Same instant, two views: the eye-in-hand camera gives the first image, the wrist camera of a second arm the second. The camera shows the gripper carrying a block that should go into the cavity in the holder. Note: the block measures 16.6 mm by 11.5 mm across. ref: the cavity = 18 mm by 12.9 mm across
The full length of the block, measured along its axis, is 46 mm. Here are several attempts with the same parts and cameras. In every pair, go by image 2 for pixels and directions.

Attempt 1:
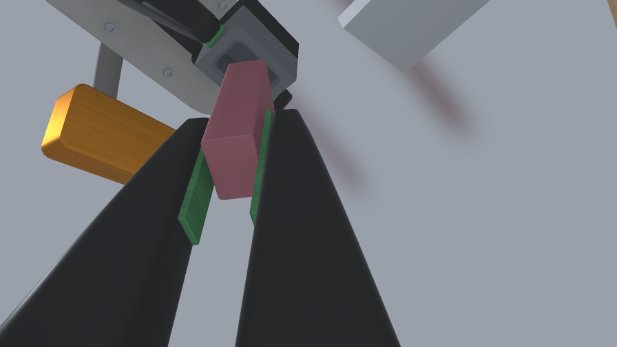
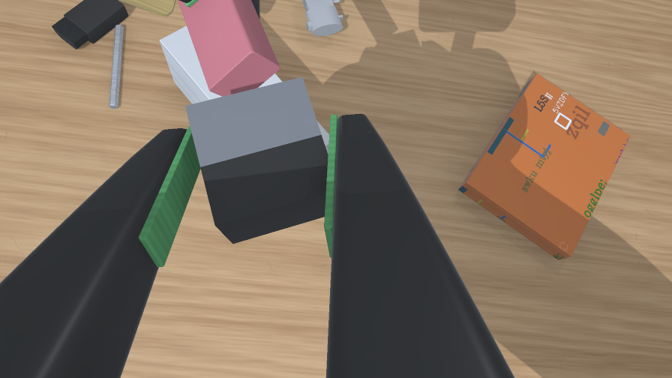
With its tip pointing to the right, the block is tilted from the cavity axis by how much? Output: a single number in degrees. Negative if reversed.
+4.0

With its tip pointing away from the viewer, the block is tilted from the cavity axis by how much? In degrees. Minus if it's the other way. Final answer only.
-7.1

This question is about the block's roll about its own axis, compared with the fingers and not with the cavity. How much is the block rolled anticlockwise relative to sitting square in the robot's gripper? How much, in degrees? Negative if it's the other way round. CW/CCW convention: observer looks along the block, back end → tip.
+0.2
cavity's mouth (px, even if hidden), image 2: (251, 113)
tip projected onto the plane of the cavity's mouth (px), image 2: (256, 118)

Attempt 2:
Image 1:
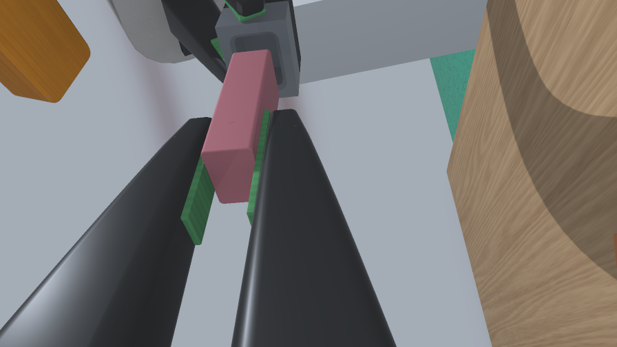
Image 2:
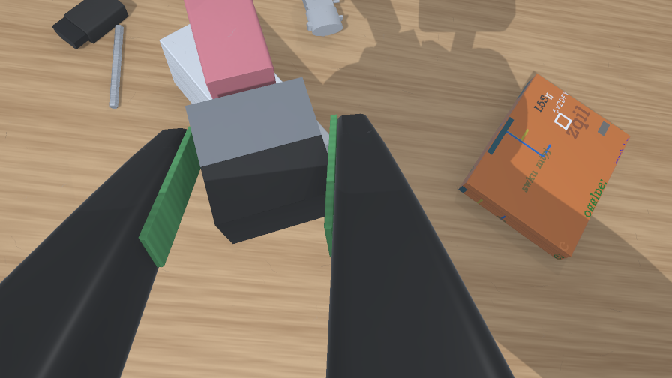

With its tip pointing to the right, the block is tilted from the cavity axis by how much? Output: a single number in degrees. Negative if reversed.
0.0

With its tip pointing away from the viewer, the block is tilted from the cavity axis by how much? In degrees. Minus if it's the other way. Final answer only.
0.0

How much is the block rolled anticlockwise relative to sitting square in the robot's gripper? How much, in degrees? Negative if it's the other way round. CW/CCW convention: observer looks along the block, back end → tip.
0.0
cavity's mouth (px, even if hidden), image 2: (251, 113)
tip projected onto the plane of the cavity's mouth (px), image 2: (251, 113)

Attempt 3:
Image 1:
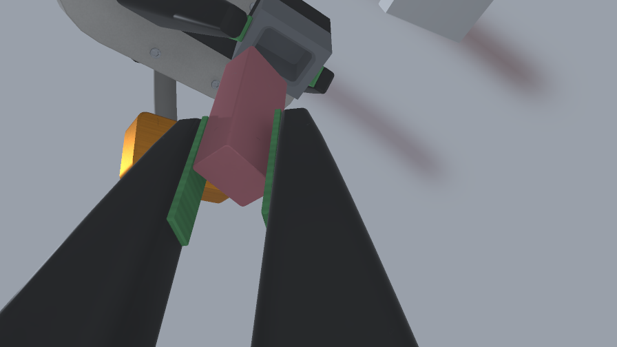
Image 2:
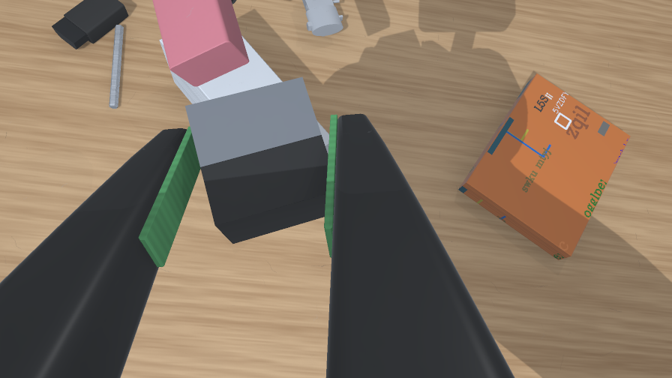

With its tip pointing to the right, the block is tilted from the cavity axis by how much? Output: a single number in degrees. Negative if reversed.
0.0

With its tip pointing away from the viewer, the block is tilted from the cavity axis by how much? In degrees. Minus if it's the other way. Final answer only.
+0.4

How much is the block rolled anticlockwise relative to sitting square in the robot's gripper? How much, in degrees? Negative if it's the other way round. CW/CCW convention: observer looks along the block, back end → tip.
+30.1
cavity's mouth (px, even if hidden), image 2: (251, 113)
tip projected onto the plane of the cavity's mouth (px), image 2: (224, 115)

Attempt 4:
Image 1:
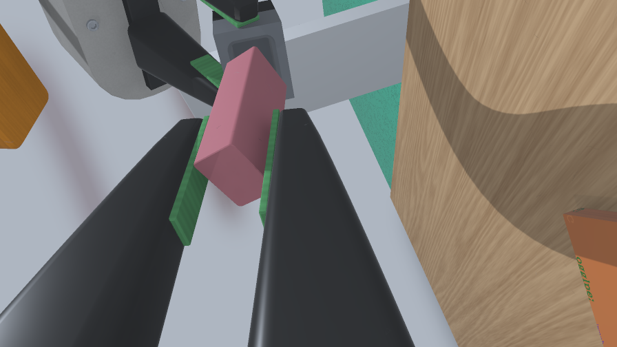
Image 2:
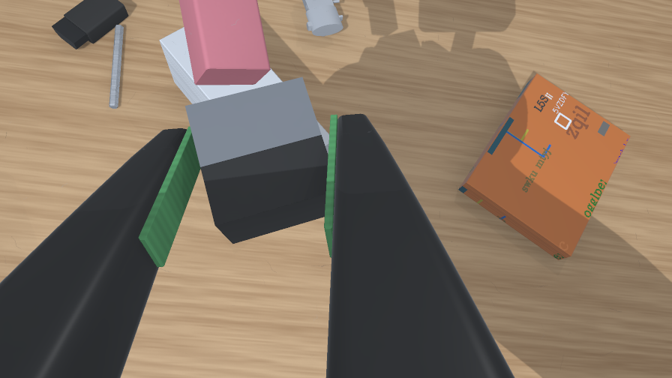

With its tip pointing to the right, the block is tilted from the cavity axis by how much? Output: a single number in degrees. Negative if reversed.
-5.2

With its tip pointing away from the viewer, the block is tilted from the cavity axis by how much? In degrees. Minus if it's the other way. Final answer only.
+12.9

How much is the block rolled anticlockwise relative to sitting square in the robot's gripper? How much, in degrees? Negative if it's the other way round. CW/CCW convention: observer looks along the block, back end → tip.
+25.6
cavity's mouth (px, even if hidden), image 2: (251, 113)
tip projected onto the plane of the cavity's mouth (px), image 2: (243, 114)

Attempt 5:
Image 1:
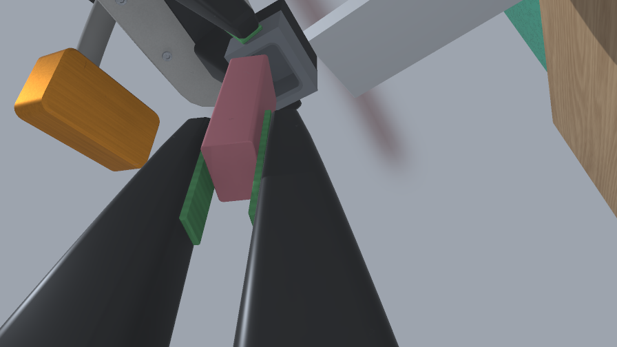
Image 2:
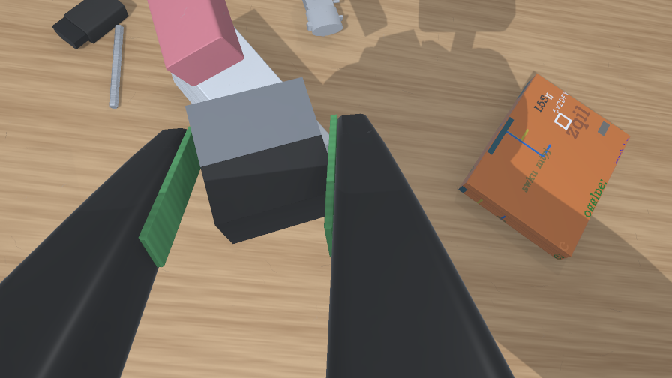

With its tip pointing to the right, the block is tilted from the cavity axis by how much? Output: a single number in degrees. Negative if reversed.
+1.7

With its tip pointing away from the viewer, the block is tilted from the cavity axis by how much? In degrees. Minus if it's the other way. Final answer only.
-2.1

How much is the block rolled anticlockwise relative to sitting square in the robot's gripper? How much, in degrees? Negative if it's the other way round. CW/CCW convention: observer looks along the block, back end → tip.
+0.1
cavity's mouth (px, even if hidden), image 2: (251, 113)
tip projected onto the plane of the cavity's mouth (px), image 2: (221, 119)

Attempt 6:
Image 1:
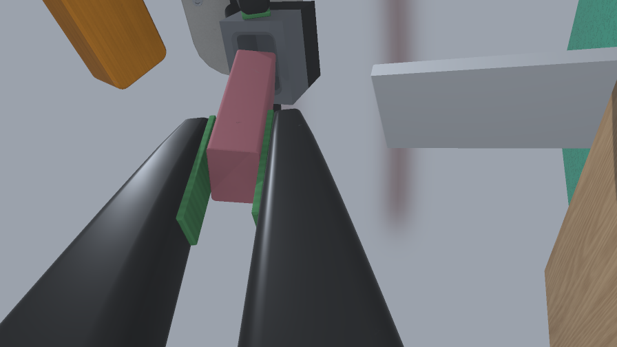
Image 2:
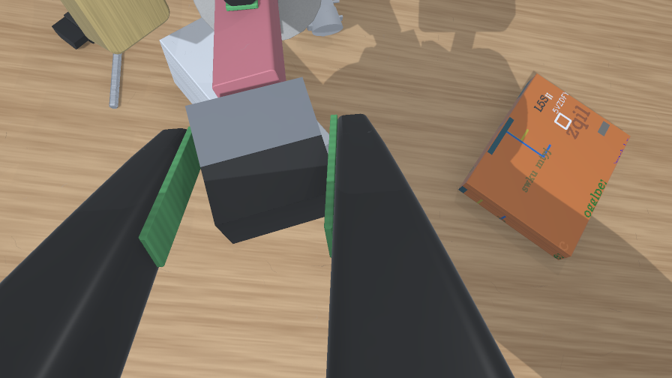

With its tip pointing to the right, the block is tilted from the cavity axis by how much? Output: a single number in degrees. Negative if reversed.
-9.8

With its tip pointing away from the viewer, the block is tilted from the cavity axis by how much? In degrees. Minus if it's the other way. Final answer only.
-18.8

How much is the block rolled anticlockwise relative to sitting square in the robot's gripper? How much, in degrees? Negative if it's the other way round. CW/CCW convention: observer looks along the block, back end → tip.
-12.2
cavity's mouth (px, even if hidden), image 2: (251, 113)
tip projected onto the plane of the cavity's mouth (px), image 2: (257, 116)
